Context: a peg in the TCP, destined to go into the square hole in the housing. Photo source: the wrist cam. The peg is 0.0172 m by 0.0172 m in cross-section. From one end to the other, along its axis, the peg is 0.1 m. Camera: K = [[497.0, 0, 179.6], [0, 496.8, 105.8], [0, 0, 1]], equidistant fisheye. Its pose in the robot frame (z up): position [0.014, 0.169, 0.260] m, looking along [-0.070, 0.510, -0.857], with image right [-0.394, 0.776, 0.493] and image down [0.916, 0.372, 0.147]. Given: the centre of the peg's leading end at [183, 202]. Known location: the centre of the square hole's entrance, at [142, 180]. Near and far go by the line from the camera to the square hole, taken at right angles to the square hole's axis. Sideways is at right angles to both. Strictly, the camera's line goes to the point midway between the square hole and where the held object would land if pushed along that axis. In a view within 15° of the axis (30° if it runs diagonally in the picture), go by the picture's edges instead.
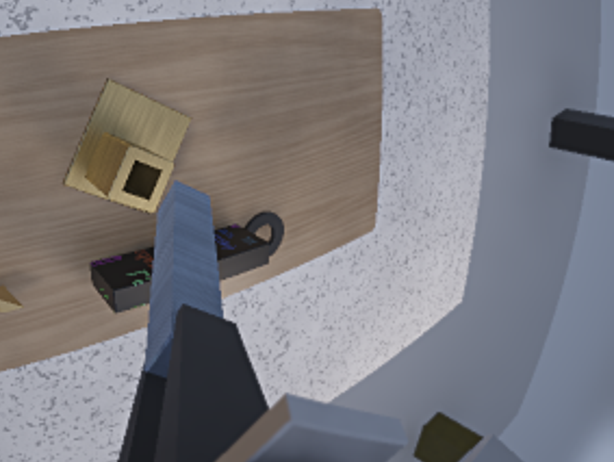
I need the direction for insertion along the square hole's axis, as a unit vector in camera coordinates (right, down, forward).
[-0.49, -0.15, 0.86]

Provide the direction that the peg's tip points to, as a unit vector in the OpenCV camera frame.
[0.00, -0.28, 0.96]

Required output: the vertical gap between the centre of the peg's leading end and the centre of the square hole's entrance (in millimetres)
39.1 mm

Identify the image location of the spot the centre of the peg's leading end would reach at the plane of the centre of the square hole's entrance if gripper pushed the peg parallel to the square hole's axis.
[145, 178]

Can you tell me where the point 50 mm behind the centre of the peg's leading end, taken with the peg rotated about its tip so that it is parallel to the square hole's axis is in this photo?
[251, 243]

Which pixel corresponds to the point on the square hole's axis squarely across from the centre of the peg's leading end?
[179, 204]

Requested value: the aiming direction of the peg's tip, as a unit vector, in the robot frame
[-0.32, 0.39, -0.86]

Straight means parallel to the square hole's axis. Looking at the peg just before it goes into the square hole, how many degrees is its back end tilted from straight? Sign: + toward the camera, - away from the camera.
+20.5°

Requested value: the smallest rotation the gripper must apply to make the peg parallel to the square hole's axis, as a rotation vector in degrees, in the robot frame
[-23, -19, 0]

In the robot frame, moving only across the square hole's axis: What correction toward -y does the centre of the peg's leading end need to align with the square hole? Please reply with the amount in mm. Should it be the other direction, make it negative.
1.4

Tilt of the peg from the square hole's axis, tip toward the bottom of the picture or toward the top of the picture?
up

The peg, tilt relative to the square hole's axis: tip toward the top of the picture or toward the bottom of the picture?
up

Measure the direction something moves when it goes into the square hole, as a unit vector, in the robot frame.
[0.00, 0.00, -1.00]
